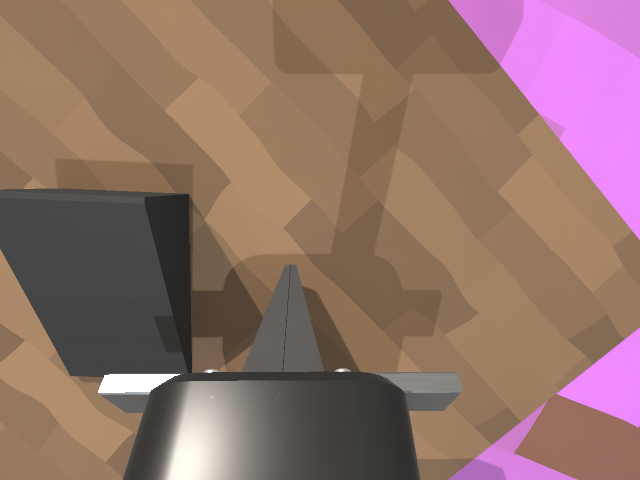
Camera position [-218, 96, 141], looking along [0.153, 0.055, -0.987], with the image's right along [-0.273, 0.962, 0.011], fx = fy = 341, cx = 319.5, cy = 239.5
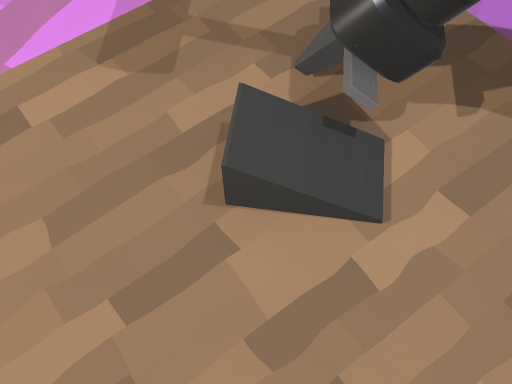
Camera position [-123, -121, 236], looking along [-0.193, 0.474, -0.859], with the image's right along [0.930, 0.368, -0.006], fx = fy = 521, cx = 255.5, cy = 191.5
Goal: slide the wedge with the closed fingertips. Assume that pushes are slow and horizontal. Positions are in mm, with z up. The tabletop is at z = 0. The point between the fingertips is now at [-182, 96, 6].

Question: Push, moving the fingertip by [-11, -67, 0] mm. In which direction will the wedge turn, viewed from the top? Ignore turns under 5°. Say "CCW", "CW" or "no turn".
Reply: CCW

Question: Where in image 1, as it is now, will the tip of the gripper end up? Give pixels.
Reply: [133, 200]

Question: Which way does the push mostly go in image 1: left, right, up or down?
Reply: left

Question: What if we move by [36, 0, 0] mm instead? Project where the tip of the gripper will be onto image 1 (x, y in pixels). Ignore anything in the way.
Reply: [269, 351]

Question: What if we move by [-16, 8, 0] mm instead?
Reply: [322, 239]
